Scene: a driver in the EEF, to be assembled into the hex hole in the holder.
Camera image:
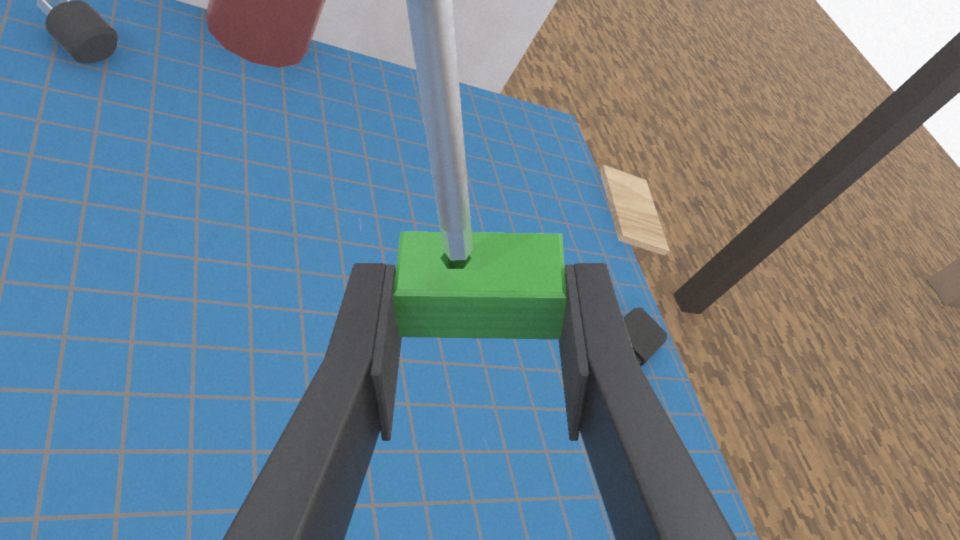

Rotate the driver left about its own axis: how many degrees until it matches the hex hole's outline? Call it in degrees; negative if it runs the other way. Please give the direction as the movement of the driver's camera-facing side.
+2.8

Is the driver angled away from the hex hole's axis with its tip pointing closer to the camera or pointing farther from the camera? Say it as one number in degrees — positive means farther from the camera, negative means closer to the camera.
+6.5

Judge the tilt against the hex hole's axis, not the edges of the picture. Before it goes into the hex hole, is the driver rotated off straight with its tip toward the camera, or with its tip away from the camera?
It's rotated with its tip away from the camera.

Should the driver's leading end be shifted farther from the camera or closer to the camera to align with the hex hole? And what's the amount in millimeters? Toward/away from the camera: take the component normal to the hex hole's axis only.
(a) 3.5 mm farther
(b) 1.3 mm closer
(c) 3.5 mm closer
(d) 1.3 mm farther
a

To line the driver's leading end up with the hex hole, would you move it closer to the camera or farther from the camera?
farther

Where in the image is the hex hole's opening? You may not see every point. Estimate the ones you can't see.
[455, 258]

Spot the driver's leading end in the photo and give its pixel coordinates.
[458, 250]

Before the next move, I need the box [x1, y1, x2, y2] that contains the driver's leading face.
[444, 239, 472, 261]

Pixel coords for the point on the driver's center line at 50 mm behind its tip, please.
[434, 48]

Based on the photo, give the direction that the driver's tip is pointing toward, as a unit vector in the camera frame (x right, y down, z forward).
[0.04, 0.53, 0.85]

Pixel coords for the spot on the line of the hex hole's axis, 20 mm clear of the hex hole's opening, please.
[452, 189]

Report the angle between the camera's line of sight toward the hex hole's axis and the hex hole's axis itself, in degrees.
39.6°

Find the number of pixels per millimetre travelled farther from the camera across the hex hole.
3.7

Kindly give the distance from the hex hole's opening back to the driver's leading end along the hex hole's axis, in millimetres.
6.6 mm

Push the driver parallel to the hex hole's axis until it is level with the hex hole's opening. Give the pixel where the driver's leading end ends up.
[459, 271]

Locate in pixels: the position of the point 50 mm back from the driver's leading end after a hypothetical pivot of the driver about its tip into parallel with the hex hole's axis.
[448, 22]

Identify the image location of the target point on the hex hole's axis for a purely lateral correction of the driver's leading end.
[454, 236]

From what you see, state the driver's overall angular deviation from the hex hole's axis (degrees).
6.9°
